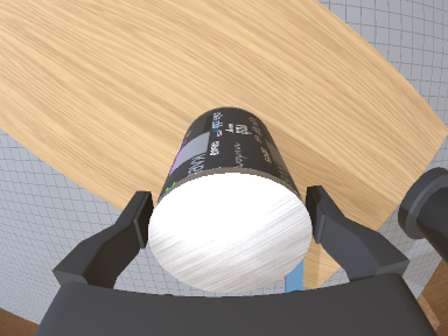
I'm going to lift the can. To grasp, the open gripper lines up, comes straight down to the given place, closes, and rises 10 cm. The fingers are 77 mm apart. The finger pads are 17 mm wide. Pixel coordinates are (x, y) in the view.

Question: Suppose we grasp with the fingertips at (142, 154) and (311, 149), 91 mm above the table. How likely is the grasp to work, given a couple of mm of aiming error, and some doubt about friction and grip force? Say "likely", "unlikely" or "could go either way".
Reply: unlikely
